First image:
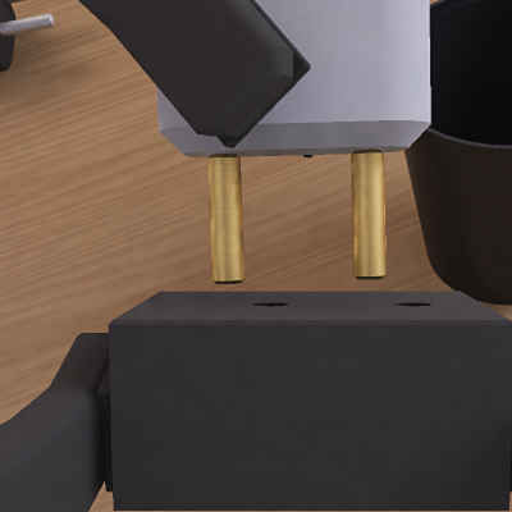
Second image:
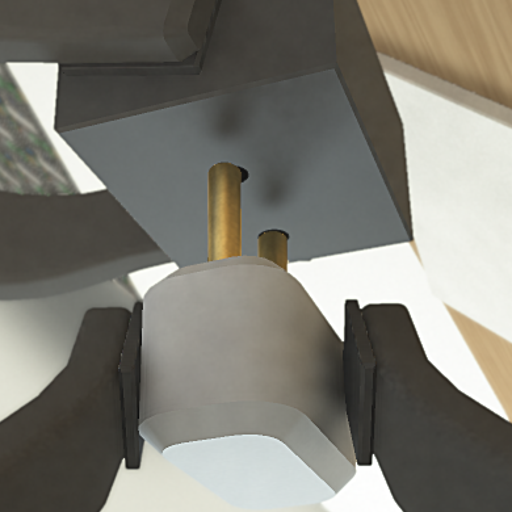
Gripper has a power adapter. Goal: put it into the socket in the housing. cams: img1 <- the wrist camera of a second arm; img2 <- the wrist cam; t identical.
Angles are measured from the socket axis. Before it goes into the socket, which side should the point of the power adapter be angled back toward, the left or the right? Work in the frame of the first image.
It should be angled back toward the left.

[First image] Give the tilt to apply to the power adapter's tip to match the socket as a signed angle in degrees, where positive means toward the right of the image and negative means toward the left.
-2°

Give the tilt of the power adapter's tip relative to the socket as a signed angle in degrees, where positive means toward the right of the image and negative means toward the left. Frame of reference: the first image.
+2°

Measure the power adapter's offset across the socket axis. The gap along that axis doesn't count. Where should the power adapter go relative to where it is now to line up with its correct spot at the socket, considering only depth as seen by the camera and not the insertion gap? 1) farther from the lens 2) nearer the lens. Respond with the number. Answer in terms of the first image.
2

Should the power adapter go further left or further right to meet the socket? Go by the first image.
right

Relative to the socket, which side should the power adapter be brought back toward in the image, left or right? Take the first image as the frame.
Right

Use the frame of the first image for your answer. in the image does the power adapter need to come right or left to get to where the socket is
right
